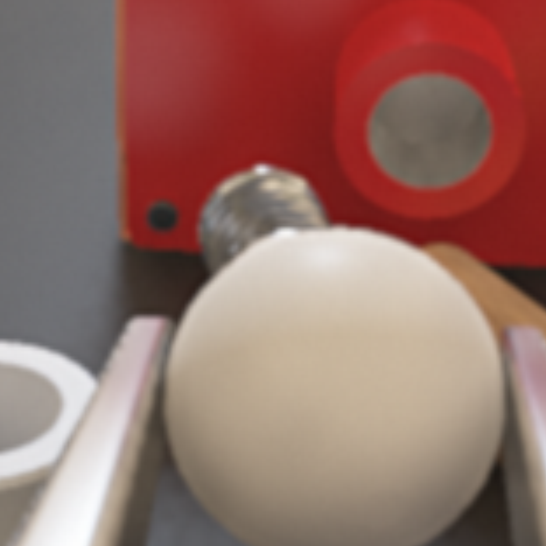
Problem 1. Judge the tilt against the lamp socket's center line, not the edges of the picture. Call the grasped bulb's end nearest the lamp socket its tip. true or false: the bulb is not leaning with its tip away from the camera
true

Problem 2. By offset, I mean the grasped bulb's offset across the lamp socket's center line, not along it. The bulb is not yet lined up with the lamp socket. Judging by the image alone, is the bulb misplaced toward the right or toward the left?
Toward the left

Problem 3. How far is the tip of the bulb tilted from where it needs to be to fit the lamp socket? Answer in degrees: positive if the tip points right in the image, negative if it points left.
-16°

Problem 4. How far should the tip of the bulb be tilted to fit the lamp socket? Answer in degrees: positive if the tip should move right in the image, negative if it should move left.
+16°

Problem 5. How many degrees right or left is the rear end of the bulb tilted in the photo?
16° right.
